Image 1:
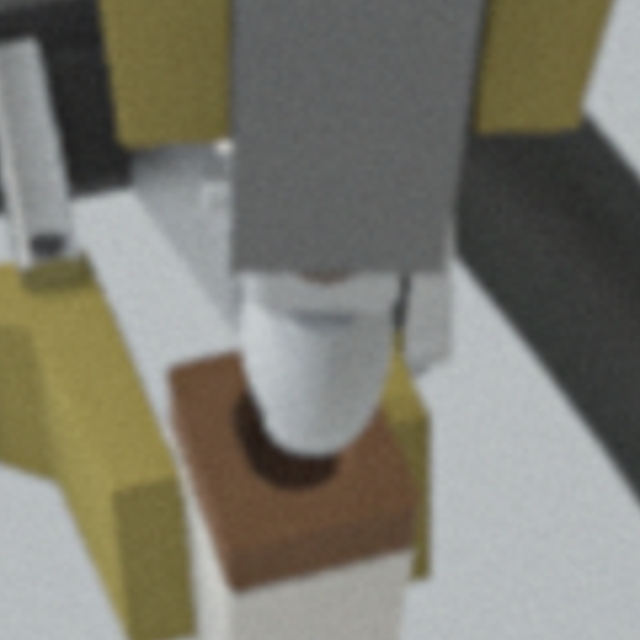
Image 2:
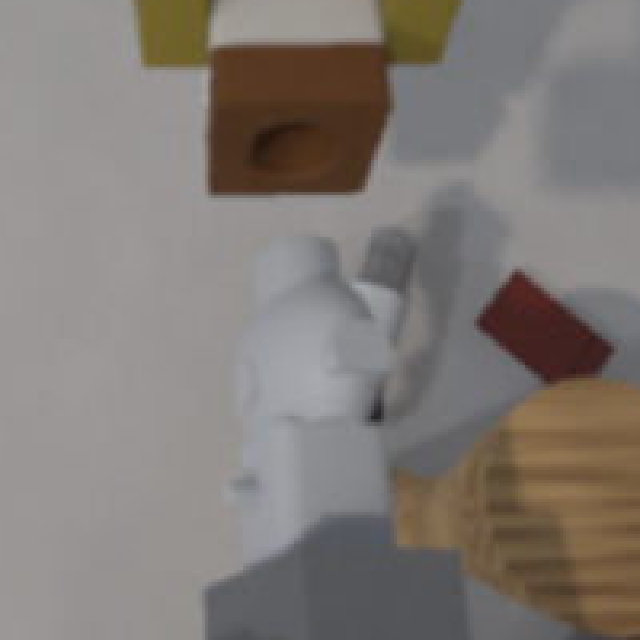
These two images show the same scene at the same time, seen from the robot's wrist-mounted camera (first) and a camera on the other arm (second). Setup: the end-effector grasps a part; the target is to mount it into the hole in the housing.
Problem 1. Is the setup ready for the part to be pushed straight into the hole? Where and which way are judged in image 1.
Not yet. Roll the part 15.7 degrees counterclockwise, as seen from its tail end. Move the part 2 mm left and 4 mm away from the camera. Then push it straight in.
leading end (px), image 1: [309, 403]
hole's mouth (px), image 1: [290, 432]
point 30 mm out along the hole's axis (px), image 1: [302, 212]
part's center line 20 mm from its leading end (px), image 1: [319, 250]
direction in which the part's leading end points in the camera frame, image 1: [0.00, 0.67, 0.75]
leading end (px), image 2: [295, 254]
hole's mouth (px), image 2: [294, 152]
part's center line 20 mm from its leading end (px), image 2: [309, 436]
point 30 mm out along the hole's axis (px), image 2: [315, 422]
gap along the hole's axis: 10 mm
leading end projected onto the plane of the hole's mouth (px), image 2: [289, 171]
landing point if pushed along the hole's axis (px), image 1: [304, 471]
